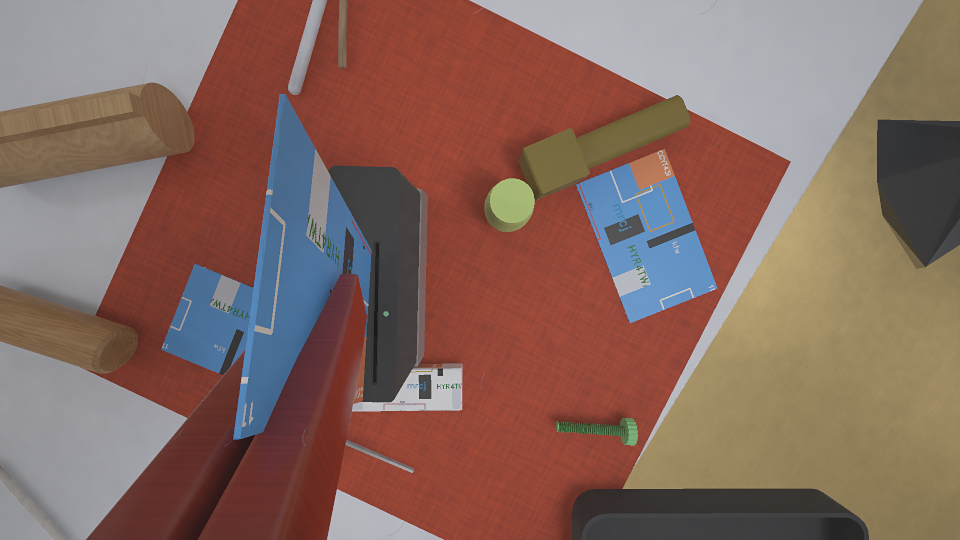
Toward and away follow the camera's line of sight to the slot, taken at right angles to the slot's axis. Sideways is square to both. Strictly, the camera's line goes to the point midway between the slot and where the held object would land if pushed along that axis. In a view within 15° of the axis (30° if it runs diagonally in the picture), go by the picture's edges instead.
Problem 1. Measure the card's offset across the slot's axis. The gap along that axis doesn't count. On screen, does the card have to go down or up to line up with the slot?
Up
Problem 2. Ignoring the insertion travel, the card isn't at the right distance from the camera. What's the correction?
Bring it closer to the camera.
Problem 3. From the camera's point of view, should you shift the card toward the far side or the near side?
The near side
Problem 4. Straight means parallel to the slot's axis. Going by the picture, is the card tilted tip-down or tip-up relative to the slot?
tip-down
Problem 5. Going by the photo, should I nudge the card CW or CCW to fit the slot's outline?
Nudge it 2° CW.
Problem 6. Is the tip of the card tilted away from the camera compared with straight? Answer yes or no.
yes
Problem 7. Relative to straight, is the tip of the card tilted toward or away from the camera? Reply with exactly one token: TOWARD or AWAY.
AWAY
